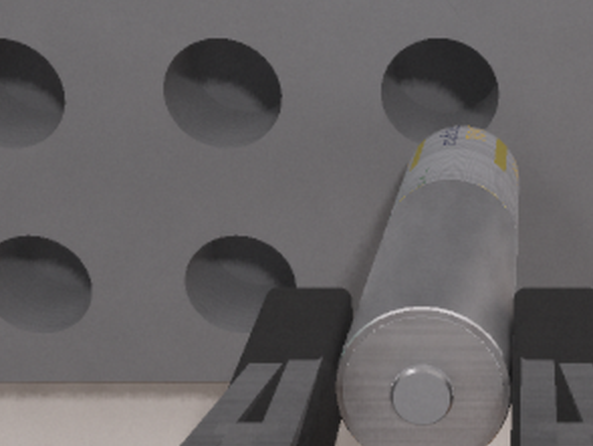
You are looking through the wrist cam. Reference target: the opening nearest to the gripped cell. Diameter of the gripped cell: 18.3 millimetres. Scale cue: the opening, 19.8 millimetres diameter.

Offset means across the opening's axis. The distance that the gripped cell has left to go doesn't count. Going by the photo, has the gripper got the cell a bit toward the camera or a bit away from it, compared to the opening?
A bit away from the camera, 10.3 mm.

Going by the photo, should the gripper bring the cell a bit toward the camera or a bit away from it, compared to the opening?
A bit toward the camera, 10.3 mm.

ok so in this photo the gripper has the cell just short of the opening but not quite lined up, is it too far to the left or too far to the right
too far to the right

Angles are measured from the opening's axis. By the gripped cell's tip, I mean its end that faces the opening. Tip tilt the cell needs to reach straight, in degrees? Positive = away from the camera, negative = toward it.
-6°

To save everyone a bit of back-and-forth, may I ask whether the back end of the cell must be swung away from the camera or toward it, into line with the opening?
Away

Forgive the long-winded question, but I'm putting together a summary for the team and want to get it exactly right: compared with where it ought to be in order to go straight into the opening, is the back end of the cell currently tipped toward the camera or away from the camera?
Toward
